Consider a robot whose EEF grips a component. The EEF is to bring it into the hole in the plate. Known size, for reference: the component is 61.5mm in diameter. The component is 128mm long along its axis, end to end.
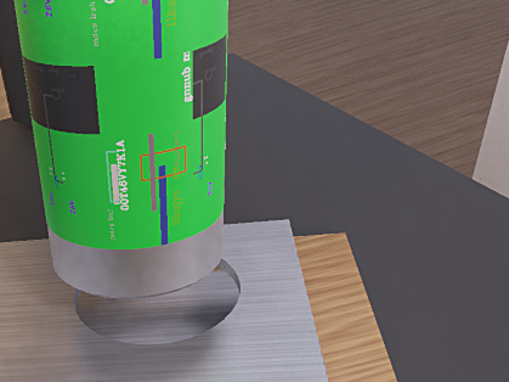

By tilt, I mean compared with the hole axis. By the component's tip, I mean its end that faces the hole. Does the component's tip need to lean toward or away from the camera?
It needs to lean away from the camera.

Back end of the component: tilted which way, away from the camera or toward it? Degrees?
Away from the camera, 6°

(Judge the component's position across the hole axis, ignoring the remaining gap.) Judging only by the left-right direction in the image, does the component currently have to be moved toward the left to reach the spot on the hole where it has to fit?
No

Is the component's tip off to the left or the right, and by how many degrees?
The left, 2°

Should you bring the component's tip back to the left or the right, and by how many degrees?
The right, 2°

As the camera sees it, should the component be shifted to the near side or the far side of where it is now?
the far side
